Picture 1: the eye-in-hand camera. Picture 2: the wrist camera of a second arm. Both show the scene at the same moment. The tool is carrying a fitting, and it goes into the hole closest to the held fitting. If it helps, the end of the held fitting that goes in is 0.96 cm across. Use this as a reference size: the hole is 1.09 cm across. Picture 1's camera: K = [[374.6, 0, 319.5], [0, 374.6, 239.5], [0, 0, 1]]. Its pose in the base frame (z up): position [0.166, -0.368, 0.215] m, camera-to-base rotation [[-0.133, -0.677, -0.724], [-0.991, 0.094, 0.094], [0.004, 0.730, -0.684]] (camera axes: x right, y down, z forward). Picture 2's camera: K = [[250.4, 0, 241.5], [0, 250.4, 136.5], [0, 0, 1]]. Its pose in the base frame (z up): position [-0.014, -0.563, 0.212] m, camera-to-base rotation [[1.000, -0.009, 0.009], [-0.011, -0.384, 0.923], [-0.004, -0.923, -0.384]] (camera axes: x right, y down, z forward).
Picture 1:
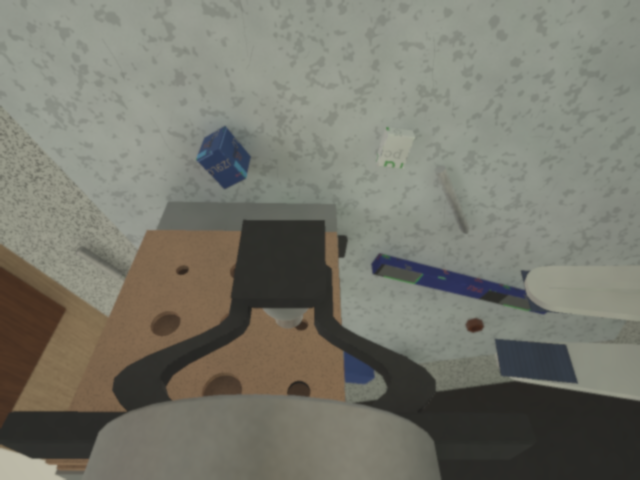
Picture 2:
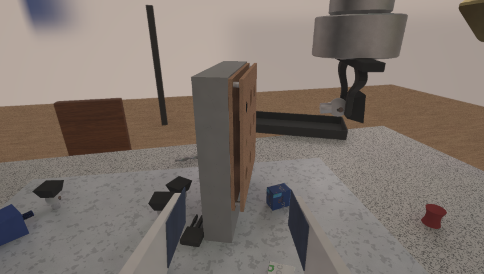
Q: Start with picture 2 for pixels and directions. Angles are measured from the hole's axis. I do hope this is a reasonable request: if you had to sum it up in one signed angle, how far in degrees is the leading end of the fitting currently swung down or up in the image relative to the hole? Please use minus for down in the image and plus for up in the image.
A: -6°
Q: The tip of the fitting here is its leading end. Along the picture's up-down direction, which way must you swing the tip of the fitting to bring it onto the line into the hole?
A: Upward
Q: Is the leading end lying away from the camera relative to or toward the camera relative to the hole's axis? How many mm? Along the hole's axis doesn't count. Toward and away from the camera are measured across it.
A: away, 1.9 mm
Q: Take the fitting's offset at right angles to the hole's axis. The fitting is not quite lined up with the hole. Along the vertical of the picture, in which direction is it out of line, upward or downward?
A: Upward
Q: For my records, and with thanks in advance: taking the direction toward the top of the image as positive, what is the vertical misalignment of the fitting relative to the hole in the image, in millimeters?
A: +1.1 mm
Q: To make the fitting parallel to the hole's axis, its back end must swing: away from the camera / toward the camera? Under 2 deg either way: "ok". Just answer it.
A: ok
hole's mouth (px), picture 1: [298, 392]
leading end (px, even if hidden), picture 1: [288, 315]
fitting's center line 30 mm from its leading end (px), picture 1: [282, 266]
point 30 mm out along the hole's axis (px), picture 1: [297, 363]
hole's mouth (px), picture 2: [246, 107]
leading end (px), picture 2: [320, 108]
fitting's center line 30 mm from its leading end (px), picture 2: [355, 106]
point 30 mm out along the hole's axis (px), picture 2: [278, 108]
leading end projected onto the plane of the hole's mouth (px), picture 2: [246, 105]
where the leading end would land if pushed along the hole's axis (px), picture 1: [294, 393]
